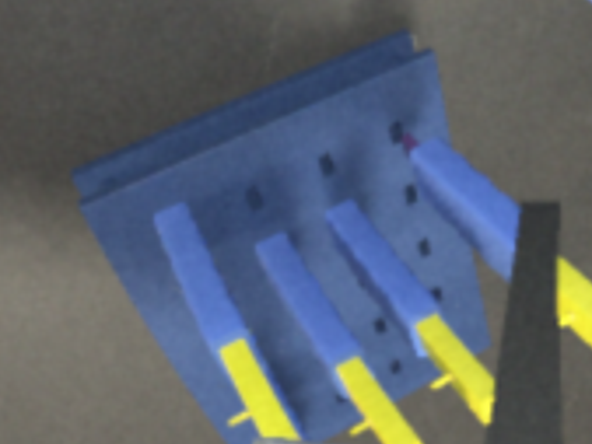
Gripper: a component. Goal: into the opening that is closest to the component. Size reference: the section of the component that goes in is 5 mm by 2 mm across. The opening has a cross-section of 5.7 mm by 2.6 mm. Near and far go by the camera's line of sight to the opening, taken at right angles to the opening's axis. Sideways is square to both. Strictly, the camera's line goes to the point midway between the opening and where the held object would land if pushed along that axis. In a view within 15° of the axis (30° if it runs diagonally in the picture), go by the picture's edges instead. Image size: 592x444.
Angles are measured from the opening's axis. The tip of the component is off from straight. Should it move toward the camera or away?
toward
